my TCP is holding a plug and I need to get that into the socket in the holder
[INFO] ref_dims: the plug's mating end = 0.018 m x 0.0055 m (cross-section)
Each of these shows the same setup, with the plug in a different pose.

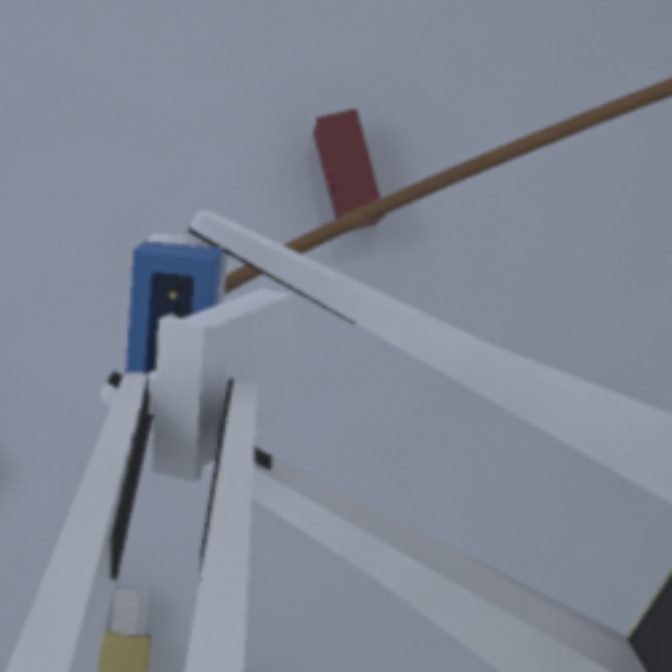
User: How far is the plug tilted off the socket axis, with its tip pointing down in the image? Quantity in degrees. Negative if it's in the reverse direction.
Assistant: -2
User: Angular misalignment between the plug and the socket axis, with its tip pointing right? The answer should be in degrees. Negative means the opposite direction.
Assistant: 22
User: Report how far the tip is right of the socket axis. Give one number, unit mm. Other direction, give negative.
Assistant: 15
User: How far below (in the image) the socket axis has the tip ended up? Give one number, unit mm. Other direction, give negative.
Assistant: 1

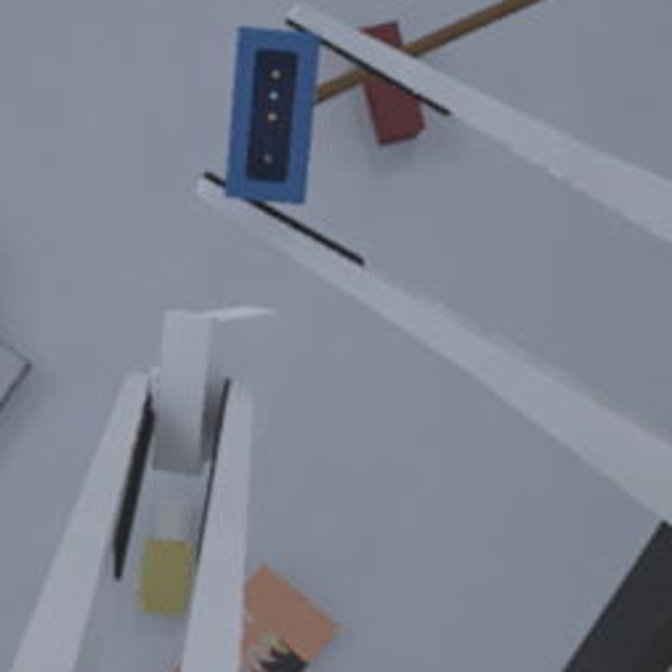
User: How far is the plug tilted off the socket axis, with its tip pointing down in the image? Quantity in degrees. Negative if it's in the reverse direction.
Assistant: 6
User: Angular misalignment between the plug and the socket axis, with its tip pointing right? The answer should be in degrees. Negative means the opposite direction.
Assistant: 16
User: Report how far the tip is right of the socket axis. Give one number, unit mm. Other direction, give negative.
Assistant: -2
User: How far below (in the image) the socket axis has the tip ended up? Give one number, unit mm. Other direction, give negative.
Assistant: 35

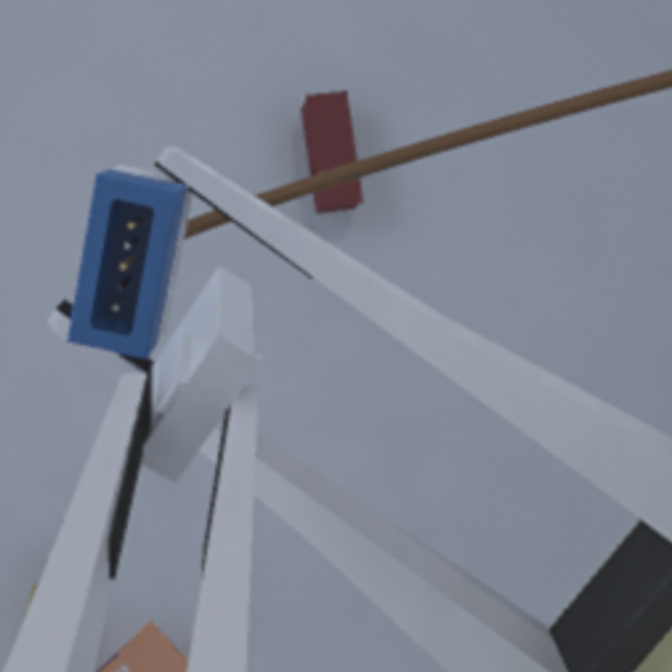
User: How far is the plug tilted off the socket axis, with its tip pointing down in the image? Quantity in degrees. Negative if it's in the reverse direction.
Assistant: -12
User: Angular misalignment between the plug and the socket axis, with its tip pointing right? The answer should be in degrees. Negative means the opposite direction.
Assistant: -4
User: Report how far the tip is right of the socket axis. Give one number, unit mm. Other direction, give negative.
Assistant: 11
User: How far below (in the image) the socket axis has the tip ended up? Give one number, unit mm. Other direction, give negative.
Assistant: 8

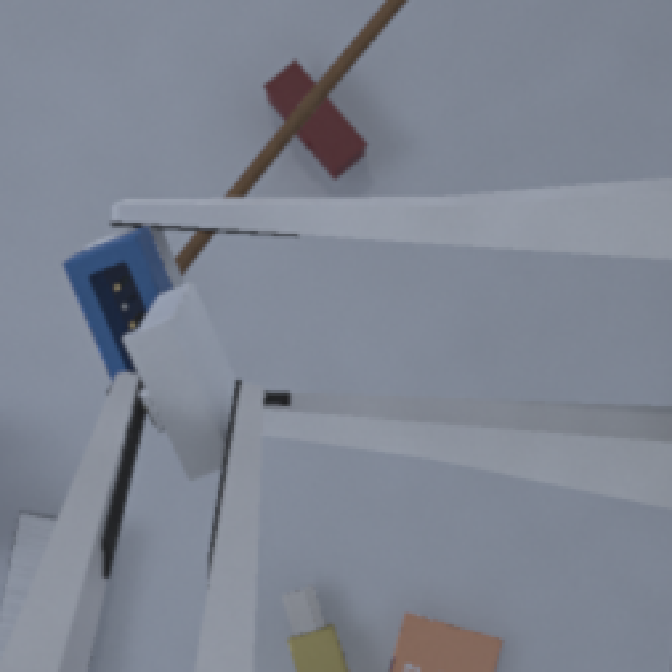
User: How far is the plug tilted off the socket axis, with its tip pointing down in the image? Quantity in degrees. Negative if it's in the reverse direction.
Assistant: -2
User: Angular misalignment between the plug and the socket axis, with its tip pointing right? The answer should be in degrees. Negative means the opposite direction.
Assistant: 0
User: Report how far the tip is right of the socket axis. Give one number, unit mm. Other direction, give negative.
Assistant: 11
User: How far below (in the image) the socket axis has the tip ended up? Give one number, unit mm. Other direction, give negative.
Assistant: 2

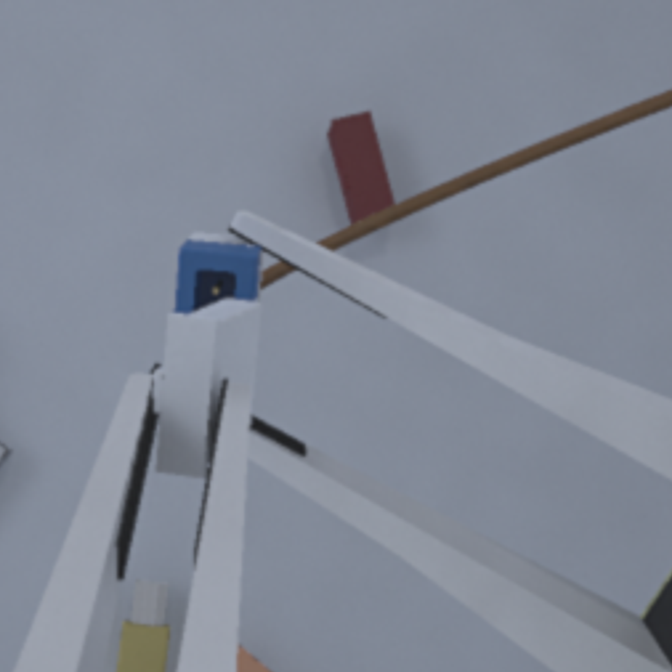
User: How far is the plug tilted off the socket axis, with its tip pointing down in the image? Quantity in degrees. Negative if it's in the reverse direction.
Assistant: 3
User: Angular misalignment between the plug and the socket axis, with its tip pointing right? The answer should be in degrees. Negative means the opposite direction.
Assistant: 9
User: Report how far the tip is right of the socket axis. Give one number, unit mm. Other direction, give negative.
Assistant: 5
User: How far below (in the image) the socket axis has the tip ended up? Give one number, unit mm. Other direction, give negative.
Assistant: 2

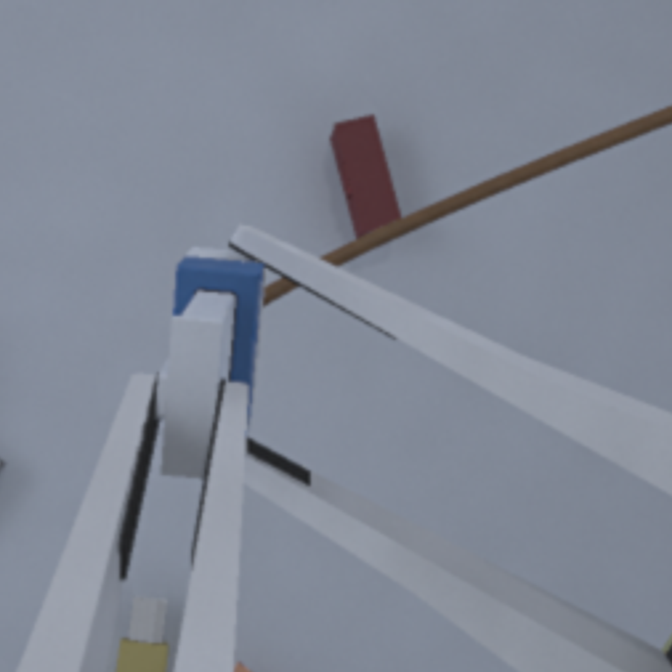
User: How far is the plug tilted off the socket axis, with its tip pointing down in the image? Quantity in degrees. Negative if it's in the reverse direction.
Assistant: 0
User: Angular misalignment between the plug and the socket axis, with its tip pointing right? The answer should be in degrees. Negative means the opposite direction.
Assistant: 0
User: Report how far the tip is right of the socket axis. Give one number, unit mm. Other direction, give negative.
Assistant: 0
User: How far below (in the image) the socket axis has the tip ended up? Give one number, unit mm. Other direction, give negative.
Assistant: 0

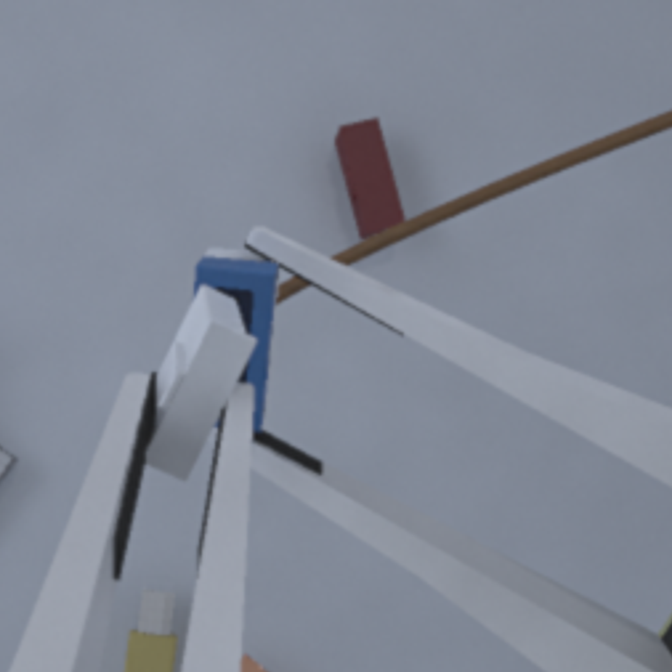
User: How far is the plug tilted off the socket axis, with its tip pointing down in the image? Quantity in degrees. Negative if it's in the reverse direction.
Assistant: -3
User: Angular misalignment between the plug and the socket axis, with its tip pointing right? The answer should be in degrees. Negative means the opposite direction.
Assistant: -7
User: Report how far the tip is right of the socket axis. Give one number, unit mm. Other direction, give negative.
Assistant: -4
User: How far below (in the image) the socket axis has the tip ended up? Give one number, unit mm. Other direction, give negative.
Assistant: -2

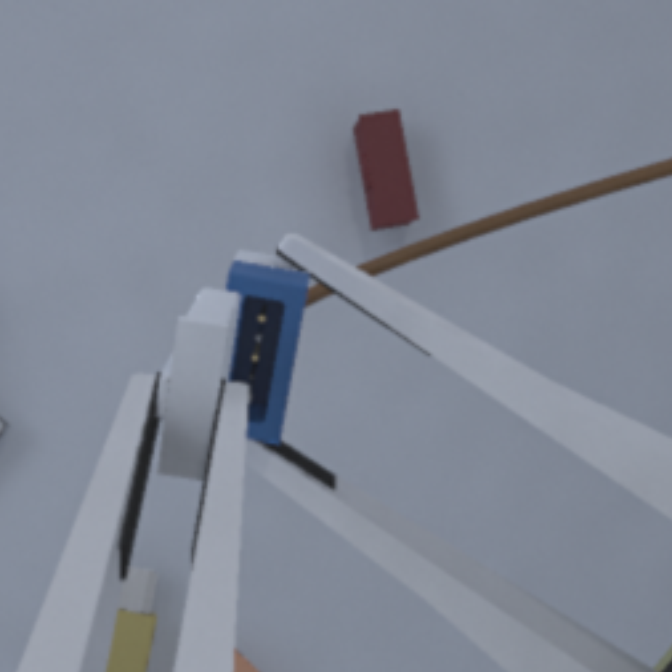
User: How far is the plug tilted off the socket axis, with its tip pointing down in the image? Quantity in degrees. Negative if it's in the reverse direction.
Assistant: 0
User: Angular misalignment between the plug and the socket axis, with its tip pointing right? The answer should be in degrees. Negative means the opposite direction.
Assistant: 0
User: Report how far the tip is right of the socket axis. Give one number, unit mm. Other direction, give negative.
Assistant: -6
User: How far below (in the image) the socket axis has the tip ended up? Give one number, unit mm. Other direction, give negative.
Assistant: -2
